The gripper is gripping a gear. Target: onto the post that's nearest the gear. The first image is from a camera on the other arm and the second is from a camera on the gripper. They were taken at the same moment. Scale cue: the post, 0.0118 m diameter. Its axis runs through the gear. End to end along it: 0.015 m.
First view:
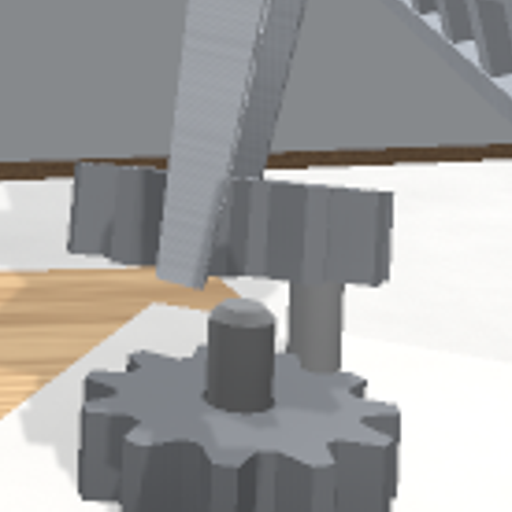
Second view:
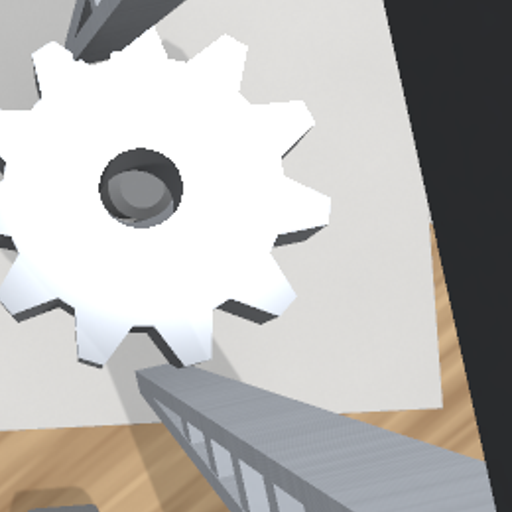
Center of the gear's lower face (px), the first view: (225, 264)
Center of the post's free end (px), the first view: (243, 304)
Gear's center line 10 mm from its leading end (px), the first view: (229, 206)
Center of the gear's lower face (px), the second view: (134, 207)
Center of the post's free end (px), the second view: (142, 186)
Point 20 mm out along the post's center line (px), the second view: (156, 181)
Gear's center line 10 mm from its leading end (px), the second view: (138, 195)
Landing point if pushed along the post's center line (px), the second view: (130, 208)
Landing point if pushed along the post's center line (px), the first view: (223, 308)
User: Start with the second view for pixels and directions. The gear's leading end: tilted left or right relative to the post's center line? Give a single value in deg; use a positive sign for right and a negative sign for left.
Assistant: 2
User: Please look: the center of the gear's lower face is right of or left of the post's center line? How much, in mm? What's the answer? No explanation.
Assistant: Left, 2.2 mm
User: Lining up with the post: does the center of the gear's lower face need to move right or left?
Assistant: Right
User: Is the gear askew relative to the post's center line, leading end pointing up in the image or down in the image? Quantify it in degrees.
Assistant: Down, 11°
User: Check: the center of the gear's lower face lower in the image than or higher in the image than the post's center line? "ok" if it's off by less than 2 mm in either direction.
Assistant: Lower
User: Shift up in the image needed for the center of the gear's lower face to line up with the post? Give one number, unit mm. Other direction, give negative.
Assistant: 3.9
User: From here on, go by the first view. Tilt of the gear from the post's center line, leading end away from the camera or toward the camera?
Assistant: Toward
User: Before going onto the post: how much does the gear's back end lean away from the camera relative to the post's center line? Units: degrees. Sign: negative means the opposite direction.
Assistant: 11
